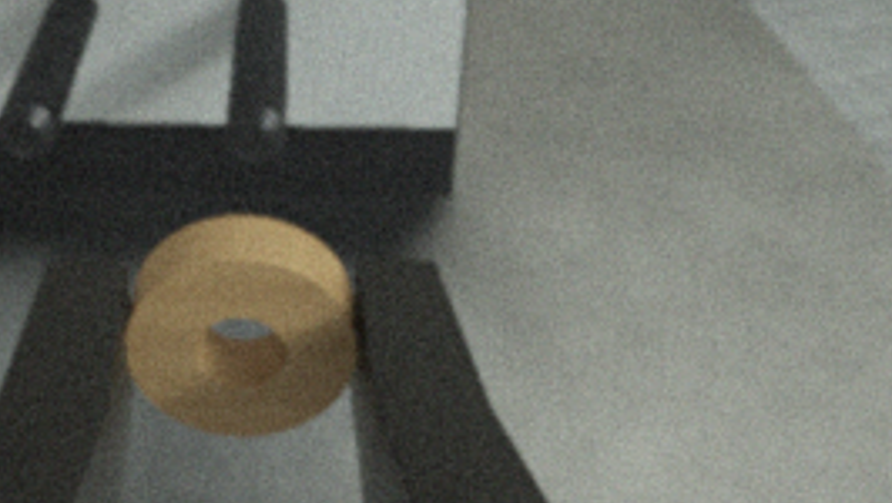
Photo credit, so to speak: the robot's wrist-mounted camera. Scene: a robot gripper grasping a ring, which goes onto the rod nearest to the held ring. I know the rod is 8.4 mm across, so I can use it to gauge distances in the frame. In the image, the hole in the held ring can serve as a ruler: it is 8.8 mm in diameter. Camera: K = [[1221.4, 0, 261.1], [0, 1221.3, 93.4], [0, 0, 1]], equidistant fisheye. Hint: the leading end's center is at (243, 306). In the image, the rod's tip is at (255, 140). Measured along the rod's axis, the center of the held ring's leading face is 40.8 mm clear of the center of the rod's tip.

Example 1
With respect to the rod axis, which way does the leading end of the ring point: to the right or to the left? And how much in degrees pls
0°
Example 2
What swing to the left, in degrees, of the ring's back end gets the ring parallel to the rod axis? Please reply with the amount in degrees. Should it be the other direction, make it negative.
0
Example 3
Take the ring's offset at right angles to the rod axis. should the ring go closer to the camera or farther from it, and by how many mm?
farther from the camera, 3.9 mm
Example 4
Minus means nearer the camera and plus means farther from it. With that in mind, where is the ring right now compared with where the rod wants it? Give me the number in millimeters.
-3.9 mm
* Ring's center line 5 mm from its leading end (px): (241, 336)
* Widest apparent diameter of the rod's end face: 35 px
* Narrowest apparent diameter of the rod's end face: 30 px
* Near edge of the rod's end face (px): (256, 125)
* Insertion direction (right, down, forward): [0.02, -0.46, 0.89]
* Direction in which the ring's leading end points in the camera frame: [0.02, -0.46, 0.89]
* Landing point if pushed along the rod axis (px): (254, 114)
